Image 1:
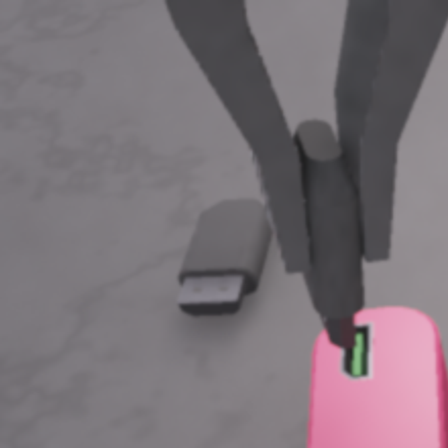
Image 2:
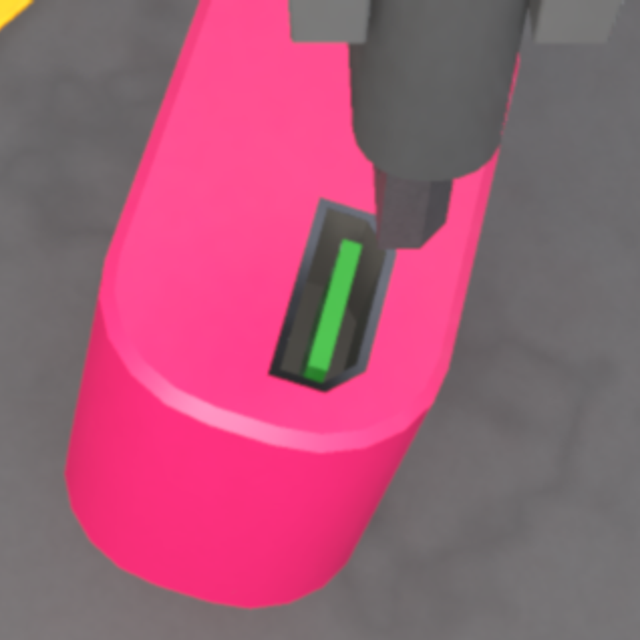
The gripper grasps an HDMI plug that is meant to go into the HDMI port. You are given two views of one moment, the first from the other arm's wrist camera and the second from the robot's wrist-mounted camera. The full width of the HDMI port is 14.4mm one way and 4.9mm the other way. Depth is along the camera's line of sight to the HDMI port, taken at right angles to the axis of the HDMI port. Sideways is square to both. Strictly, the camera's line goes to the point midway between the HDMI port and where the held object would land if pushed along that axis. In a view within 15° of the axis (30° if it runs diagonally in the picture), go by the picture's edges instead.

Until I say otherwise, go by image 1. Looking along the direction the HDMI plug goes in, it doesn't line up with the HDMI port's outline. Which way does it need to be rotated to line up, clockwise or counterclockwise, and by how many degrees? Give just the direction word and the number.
clockwise 15

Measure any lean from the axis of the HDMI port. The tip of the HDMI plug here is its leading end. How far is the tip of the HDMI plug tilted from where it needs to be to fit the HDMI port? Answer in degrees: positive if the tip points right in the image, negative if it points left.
-10°

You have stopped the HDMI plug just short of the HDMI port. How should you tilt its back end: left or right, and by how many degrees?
Left, 10°

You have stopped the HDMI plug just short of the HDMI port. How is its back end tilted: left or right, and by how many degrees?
Right, 10°

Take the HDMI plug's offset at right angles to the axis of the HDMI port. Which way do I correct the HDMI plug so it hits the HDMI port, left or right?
right

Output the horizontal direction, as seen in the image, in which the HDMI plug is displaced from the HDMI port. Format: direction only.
left

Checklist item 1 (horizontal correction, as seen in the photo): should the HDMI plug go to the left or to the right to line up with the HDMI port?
Right

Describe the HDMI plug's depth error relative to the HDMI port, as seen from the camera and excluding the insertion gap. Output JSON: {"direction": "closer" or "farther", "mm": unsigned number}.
{"direction": "closer", "mm": 3.4}

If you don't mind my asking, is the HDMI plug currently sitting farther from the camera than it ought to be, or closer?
closer
